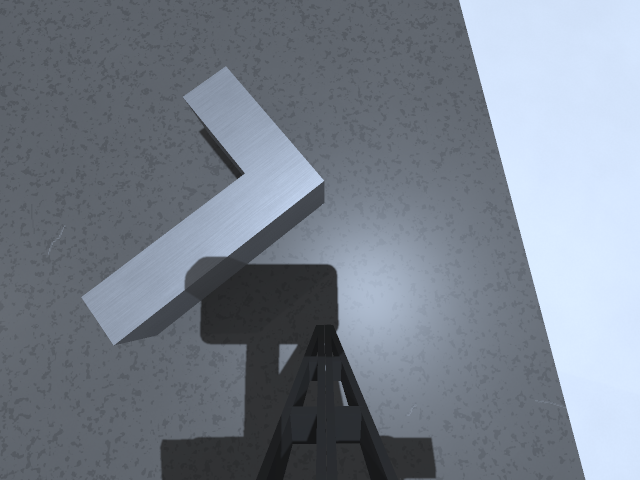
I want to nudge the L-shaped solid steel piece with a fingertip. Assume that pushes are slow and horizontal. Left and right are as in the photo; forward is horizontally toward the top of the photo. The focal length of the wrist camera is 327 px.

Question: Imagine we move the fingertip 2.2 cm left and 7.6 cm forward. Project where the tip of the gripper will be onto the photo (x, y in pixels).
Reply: (278, 162)

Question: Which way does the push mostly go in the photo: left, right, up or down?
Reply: up

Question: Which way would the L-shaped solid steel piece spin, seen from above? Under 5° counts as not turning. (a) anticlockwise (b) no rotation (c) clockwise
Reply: a
